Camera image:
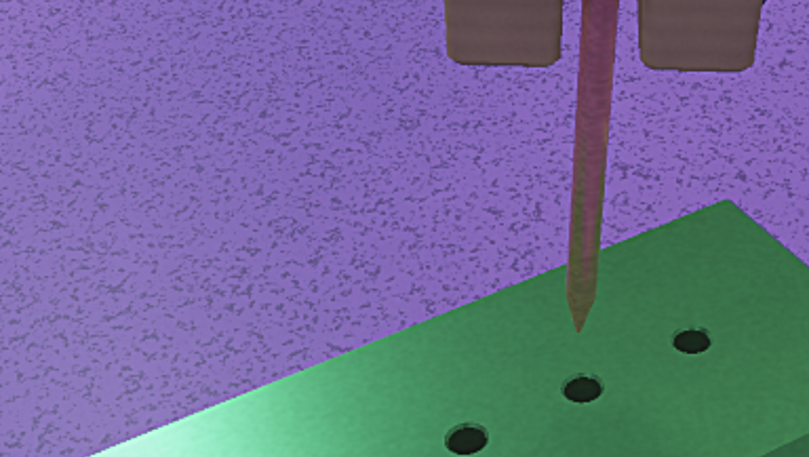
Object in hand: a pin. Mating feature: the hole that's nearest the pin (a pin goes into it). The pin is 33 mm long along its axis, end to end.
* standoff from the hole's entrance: 8 mm
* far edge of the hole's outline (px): (581, 374)
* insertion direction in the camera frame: [0.07, 0.67, 0.74]

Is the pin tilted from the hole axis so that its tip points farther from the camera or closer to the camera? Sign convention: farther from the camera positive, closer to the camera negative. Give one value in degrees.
-3

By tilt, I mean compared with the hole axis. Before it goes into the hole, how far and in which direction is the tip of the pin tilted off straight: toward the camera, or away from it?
3° toward the camera

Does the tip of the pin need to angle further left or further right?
Further right

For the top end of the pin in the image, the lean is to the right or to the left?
right
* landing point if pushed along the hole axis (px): (583, 401)

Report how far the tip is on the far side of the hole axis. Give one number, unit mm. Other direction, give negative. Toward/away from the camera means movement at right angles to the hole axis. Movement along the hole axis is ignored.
-2
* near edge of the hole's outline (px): (583, 400)
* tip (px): (578, 331)
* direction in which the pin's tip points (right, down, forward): [-0.04, 0.71, 0.70]
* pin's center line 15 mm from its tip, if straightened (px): (565, 166)
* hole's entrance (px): (582, 387)
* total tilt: 7 degrees
